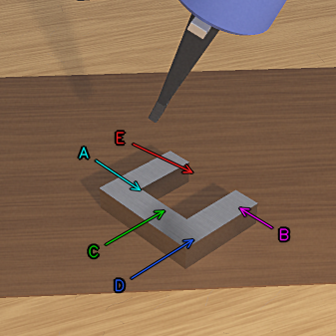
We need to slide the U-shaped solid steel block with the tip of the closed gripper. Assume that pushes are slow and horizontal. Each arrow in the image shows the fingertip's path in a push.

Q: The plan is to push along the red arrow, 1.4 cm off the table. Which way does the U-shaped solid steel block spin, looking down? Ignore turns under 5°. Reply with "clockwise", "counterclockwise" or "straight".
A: clockwise
